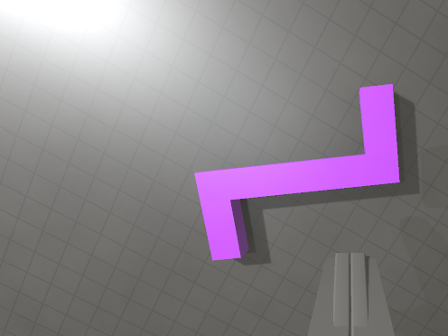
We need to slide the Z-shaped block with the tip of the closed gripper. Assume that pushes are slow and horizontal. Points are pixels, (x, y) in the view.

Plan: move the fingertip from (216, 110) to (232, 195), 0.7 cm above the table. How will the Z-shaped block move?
It slides, and turns counterclockwise by about 20° (seen from above).
